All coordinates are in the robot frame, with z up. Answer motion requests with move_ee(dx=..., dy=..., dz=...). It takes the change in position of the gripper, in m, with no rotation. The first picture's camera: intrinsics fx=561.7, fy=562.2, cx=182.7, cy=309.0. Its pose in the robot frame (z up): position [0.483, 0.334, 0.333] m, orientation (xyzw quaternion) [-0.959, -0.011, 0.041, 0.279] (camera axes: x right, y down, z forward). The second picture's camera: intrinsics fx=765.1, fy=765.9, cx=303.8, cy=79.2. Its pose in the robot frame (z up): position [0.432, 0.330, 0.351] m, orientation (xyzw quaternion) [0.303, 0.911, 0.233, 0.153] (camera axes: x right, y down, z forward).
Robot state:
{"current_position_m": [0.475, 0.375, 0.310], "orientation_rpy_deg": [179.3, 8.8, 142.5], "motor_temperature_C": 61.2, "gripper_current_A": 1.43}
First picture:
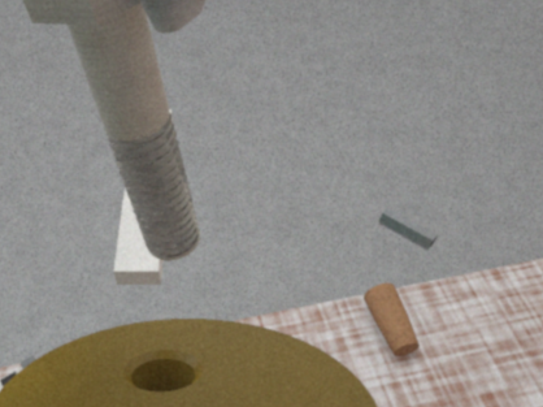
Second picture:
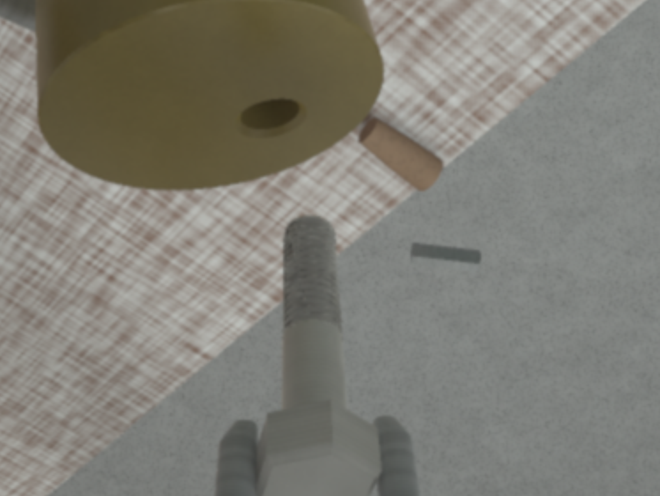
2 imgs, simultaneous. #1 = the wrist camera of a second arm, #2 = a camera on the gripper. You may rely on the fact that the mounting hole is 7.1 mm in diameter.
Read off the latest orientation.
[179.3, 8.8, 142.5]

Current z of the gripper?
0.310 m

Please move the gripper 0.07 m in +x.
move_ee(dx=0.070, dy=0.000, dz=0.000)
